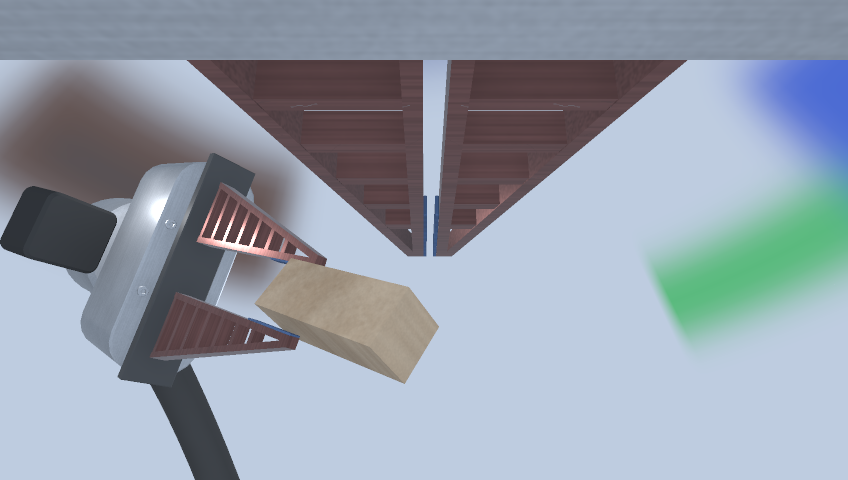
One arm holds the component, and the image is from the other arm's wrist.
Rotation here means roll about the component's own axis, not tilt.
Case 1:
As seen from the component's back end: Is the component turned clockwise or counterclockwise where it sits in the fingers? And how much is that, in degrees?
Counterclockwise, 21.3 deg

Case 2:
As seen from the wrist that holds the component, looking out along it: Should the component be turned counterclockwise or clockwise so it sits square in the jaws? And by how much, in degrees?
Clockwise, 21.3 deg

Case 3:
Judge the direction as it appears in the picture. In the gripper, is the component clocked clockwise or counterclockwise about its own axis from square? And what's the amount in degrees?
Clockwise, 21.3 deg
